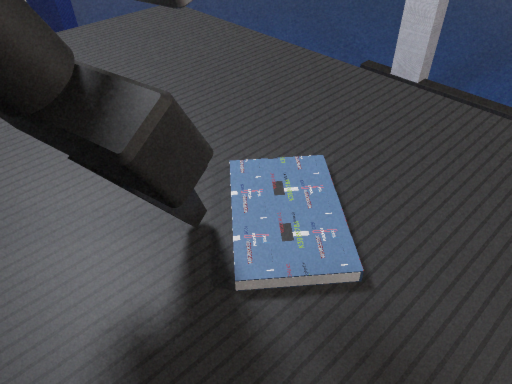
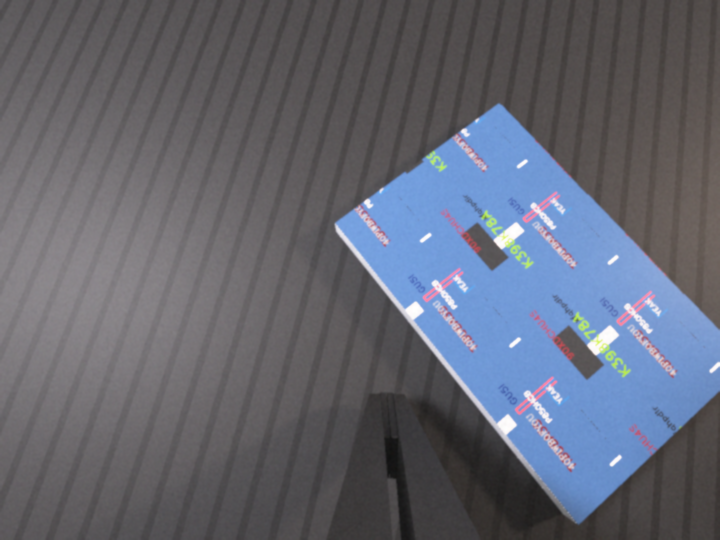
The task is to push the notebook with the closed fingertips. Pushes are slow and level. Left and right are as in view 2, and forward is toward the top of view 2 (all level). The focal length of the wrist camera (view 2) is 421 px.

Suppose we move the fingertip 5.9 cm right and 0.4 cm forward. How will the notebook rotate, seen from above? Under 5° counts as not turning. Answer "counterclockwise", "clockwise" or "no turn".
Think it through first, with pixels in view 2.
The push goes from (385, 410) to (537, 399).
In view 2, it goes mostly right.
The center of mass is at (528, 292).
The push's line passes below the center of mass.
Pushing right, below the center of mass, turns it counterclockwise.
Answer: counterclockwise
